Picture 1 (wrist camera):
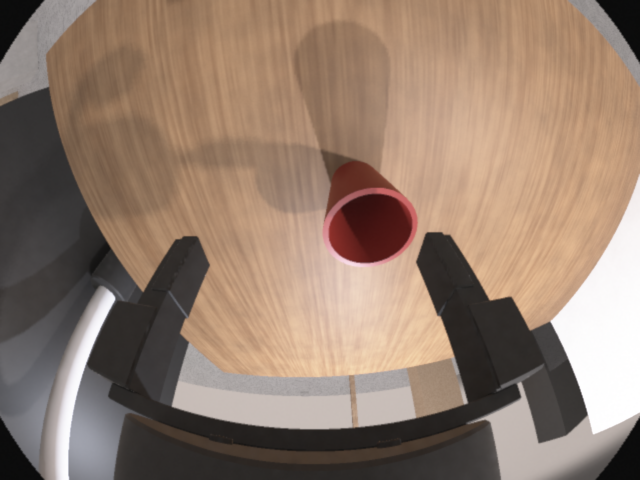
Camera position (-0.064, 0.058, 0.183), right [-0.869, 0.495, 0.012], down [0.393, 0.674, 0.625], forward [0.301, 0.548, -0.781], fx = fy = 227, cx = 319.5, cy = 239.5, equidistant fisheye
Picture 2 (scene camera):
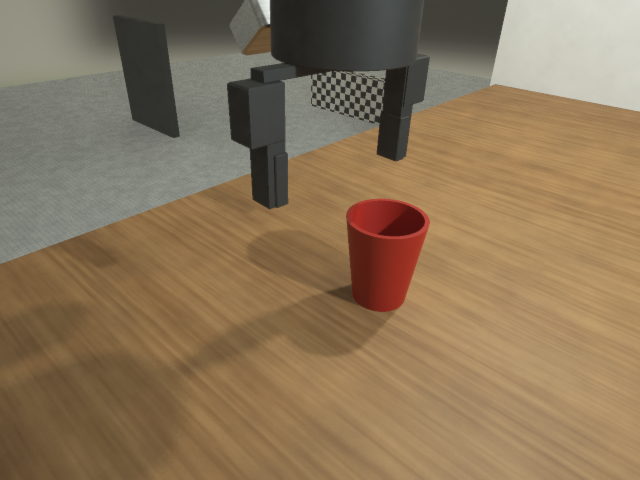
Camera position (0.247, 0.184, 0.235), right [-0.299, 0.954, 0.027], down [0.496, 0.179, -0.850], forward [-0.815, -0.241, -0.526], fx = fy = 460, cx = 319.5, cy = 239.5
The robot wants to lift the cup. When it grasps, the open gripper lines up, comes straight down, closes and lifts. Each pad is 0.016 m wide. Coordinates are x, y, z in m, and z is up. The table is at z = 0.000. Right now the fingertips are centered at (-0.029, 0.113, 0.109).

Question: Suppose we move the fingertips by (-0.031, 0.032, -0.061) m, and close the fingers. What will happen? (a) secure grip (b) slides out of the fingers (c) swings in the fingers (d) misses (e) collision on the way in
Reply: a

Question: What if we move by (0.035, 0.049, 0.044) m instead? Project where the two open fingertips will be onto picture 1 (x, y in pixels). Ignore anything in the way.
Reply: (213, 381) and (395, 384)

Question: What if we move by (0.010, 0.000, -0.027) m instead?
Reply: (211, 227) and (387, 223)

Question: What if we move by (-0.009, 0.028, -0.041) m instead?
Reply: (267, 232) and (420, 230)

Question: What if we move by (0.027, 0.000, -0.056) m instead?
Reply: (210, 213) and (353, 209)
